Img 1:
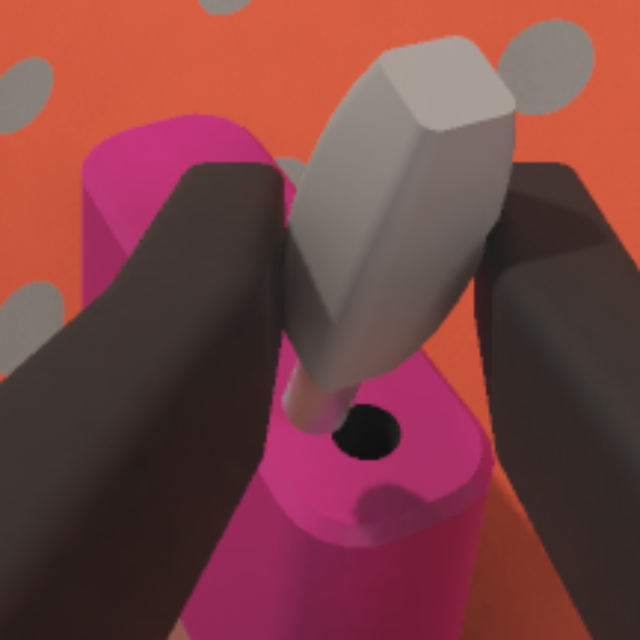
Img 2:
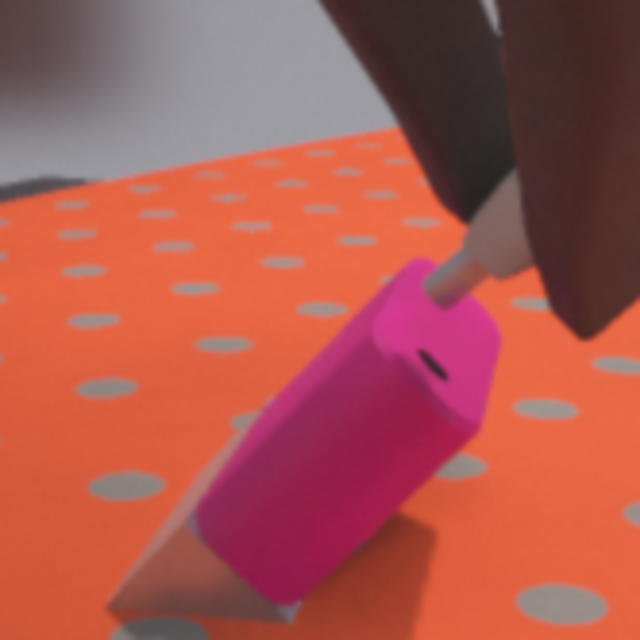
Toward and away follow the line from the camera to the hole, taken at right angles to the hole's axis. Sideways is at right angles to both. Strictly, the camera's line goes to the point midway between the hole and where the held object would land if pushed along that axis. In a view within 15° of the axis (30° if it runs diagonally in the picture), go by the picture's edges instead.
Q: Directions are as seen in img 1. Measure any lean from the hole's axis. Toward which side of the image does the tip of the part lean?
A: Left

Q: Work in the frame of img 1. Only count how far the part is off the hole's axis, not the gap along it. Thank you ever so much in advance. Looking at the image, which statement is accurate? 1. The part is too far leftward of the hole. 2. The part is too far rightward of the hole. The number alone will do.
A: 1

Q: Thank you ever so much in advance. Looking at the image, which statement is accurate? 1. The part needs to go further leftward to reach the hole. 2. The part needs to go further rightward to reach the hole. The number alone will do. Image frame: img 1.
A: 2

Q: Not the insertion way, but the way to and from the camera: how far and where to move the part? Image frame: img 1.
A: 4.9 mm farther from the camera

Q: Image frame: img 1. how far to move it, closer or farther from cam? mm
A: farther, 4.9 mm

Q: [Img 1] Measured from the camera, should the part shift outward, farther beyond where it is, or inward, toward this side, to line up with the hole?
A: Outward

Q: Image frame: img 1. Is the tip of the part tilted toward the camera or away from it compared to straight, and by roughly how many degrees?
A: Away from the camera, 9.1°

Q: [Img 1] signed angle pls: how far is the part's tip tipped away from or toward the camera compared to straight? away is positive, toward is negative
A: +9.1°
